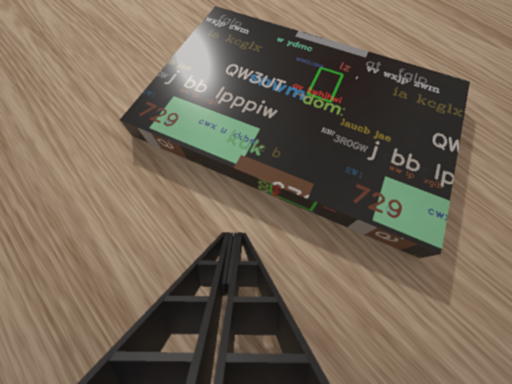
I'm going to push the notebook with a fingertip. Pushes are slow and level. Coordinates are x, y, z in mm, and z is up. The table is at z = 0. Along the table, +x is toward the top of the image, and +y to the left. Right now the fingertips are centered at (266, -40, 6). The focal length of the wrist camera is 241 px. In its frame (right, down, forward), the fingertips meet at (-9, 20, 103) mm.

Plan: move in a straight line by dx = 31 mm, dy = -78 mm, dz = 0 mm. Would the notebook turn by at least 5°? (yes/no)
yes

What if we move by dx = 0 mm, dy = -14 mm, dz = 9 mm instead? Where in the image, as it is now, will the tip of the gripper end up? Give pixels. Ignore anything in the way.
(268, 232)
